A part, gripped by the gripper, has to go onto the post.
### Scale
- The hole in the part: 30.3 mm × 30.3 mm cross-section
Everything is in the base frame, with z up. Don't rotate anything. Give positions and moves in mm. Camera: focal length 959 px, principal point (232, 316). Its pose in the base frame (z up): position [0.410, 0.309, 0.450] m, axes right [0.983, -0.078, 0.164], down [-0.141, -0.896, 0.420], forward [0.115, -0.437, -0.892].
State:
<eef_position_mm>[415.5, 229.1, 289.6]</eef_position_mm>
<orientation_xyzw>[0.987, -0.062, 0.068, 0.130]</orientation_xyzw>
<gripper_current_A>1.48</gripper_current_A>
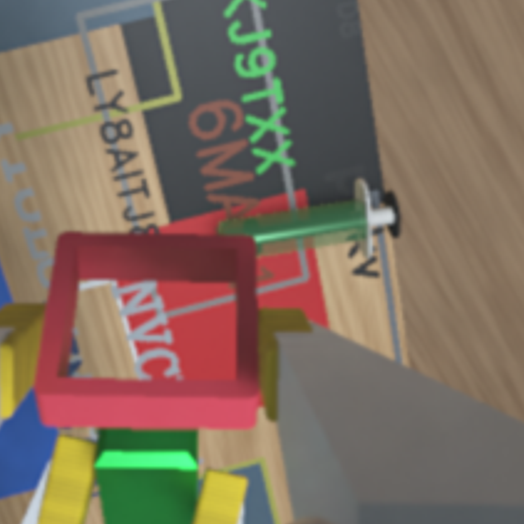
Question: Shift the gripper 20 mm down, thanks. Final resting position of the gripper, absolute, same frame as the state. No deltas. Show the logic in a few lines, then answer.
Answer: Now at [415.5, 229.1, 289.6]
Move by [0.0, 0.0, -20.0]
x: 415.5 + 0.0 = 415.5
y: 229.1 + 0.0 = 229.1
z: 289.6 - 20.0 = 269.6
Answer: [415.5, 229.1, 269.6]
